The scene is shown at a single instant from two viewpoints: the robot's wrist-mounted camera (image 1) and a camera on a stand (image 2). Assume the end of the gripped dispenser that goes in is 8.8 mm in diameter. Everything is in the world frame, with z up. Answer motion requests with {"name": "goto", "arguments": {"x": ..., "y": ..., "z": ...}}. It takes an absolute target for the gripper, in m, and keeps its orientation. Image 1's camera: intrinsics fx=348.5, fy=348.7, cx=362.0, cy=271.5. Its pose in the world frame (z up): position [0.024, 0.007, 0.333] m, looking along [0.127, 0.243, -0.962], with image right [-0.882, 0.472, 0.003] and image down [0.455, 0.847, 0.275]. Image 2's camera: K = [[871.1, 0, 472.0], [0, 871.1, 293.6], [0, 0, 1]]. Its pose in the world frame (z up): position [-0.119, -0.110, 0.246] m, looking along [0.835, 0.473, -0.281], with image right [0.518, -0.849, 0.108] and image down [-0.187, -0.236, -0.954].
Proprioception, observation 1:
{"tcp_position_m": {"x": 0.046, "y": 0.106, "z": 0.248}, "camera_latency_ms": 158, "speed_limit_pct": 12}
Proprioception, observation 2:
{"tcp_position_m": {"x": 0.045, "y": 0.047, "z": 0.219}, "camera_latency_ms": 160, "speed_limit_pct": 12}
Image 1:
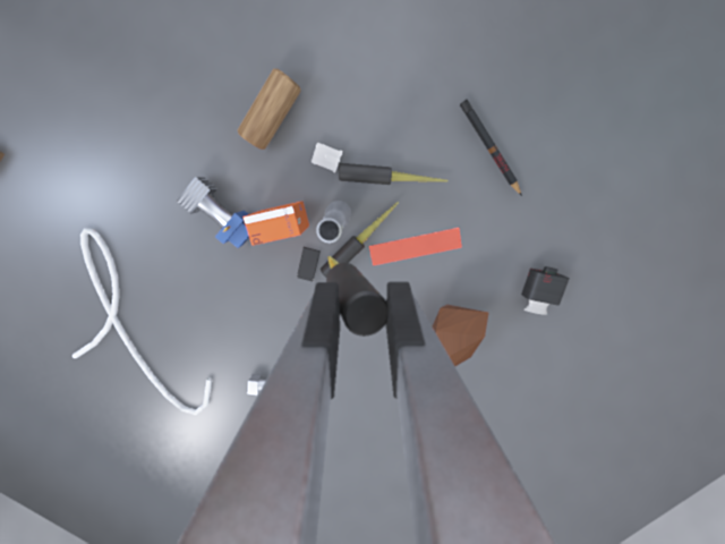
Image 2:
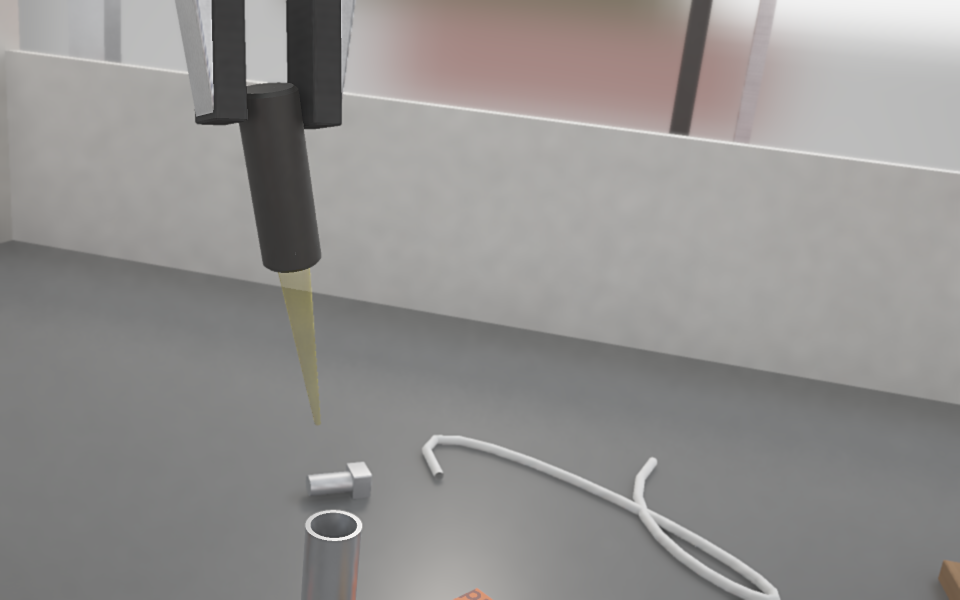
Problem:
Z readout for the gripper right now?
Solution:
0.219

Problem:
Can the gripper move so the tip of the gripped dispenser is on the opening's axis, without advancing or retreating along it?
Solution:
{"name": "goto", "arguments": {"x": 0.042, "y": 0.036, "z": 0.219}}

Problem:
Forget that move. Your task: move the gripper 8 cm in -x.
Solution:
{"name": "goto", "arguments": {"x": -0.035, "y": 0.047, "z": 0.219}}
